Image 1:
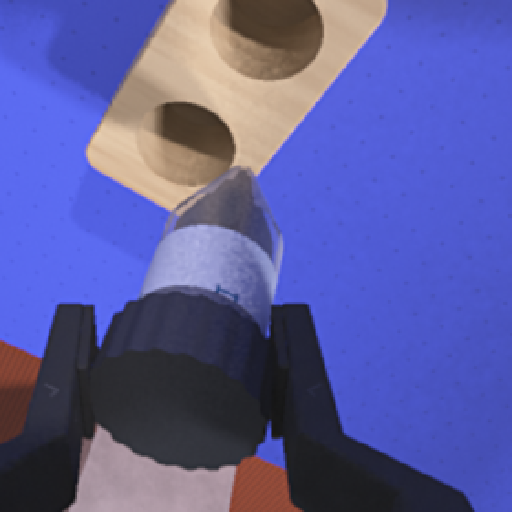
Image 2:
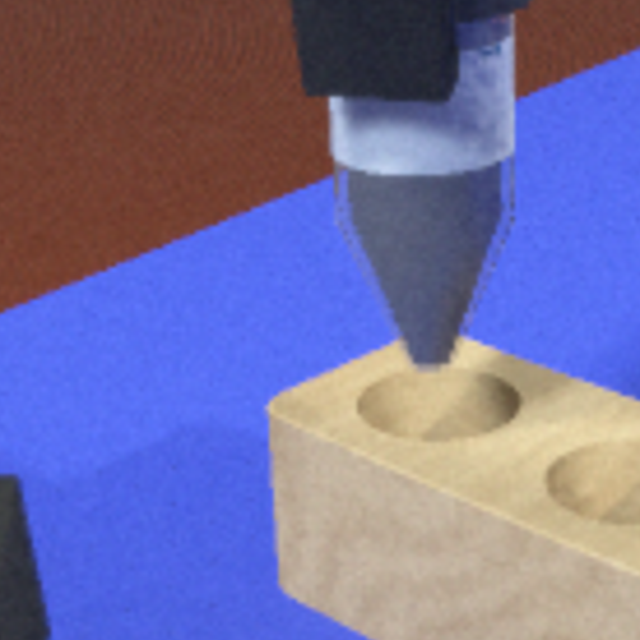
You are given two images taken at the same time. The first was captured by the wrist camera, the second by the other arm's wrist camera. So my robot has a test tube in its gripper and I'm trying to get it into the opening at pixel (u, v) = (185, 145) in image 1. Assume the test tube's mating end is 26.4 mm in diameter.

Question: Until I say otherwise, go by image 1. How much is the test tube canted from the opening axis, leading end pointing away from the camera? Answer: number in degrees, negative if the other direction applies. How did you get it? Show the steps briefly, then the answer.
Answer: Leading end at (242, 176)
50 mm back along its center line: (198, 328)
If it were straight, that would be at (205, 326)
The difference has a component of 4.3 px further from the camera
At about 3.53 px/mm, that's 4.3 / 3.53 = 1.2 mm
Its tail end leans asin(1.2 / 50) = 1° that way, so its leading end points nearer to the camera
=> -1

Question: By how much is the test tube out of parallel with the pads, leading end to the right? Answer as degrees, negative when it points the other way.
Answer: +13

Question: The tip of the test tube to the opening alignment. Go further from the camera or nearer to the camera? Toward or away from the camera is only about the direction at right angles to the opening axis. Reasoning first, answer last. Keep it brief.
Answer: Image 1: leading end at (242, 176), opening at (185, 145)
Image 2: leading end at (431, 364), opening at (438, 402)
Let g be the gap along the axis, d the offset away from image 1's camera, and s the offset to the right in image 1
s ≈ 16.0 mm
In image 1 it looks 2.5 mm out along the axis: 0.59 g + 0.81 d - 0.05 s = 2.5
In image 2 it looks 5.9 mm out along the axis: 0.89 g + 0.21 d - 0.4 s = 5.9
Solving: g = 15.5 mm, d = -7.2 mm
=> further

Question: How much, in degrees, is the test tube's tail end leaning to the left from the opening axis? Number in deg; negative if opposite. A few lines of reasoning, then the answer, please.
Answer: Leading end at (242, 176)
50 mm back along its center line: (198, 328)
If it were straight, that would be at (205, 326)
The difference has a component of 6.7 px to the left
At about 5.15 px/mm, that's 6.7 / 5.15 = 1.3 mm
Its tail end leans asin(1.3 / 50) = 1° that way, so its leading end points to the right
=> +1
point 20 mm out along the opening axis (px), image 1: (169, 190)
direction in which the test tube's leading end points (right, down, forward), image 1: [0.23, -0.57, 0.79]
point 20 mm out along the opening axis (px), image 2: (436, 291)
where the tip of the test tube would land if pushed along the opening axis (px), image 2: (433, 453)
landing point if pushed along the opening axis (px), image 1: (250, 141)
